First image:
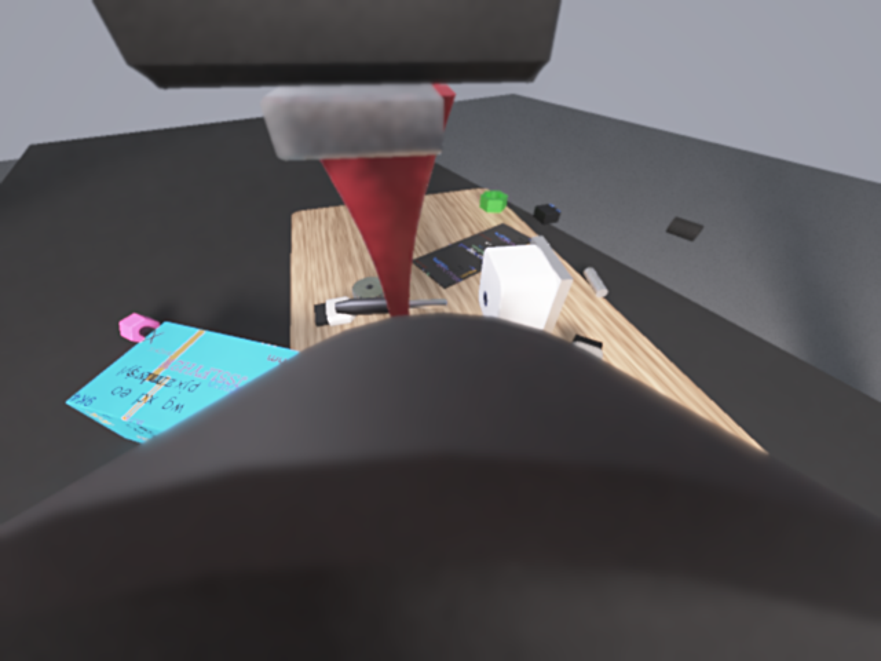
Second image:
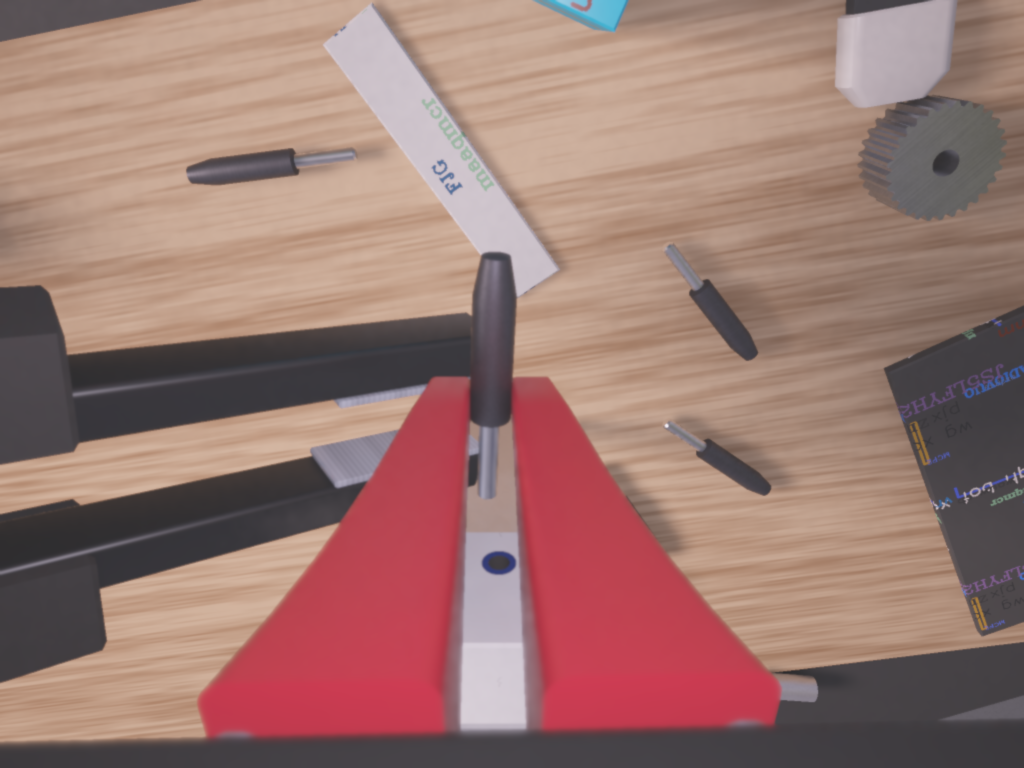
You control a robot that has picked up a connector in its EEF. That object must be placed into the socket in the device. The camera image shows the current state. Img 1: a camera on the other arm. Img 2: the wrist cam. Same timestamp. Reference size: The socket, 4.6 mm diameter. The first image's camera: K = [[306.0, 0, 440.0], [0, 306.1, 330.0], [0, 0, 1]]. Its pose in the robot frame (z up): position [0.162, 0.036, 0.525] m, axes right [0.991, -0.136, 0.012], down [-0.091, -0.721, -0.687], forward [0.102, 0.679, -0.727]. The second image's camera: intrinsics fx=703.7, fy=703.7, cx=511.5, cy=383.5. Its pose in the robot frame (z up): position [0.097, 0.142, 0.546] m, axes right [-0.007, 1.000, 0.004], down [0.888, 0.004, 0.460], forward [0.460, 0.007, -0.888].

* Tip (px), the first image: (446, 302)
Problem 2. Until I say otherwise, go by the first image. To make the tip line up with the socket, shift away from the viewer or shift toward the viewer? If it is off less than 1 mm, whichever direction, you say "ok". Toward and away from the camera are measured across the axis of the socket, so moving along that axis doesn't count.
Away
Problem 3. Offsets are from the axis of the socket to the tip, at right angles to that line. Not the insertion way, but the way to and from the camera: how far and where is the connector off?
2.7 mm too close to the camera
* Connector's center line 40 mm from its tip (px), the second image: (494, 305)
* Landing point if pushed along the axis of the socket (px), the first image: (487, 299)
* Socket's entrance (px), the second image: (499, 562)
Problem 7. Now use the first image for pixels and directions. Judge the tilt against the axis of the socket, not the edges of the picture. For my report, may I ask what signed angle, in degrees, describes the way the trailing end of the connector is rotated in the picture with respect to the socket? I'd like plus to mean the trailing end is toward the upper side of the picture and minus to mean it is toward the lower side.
+2°
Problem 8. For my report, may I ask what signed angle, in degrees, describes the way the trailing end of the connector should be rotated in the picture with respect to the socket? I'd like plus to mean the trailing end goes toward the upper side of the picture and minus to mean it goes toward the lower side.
-2°
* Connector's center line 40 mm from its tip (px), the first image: (356, 306)
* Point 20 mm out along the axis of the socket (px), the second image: (498, 484)
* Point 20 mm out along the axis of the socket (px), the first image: (442, 302)
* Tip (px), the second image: (487, 495)
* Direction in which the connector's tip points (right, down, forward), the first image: [0.99, -0.05, 0.09]
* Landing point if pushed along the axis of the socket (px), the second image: (488, 567)
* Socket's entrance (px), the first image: (485, 298)
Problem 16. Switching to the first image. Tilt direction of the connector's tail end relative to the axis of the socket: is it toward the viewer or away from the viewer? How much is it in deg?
Away, 1°
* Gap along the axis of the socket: 18.6 mm
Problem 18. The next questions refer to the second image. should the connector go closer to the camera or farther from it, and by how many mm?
farther from the camera, 1.5 mm
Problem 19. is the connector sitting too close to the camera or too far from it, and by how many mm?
too close to the camera, 1.5 mm
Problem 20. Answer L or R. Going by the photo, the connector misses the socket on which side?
L
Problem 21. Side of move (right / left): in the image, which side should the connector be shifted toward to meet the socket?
Right
